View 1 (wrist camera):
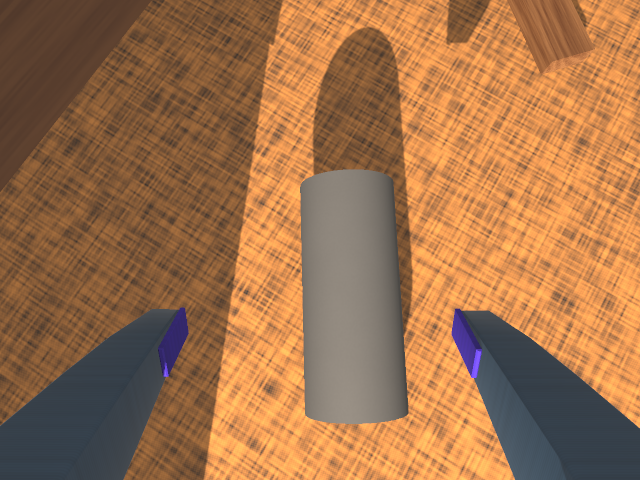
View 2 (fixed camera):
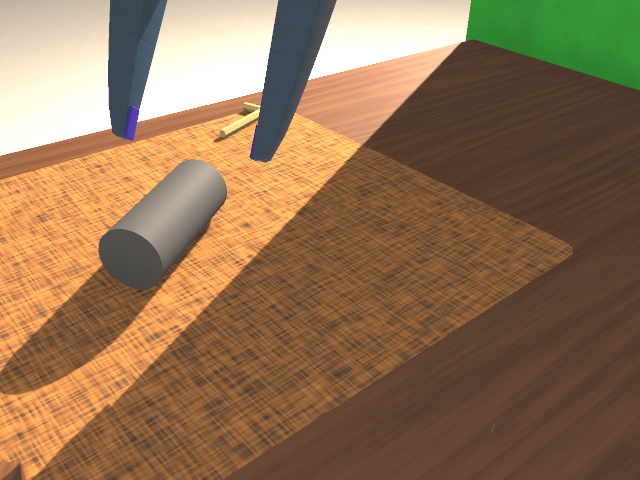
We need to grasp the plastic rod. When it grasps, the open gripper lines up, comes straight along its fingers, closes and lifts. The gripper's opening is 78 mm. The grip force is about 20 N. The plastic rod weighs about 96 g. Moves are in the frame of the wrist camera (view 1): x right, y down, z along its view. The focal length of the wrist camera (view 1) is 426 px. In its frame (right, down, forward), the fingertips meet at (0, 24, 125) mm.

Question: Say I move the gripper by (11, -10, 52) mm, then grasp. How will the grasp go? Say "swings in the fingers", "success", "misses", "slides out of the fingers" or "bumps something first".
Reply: success

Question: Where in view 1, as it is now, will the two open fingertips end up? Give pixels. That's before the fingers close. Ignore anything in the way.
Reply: (251, 273) and (439, 274)
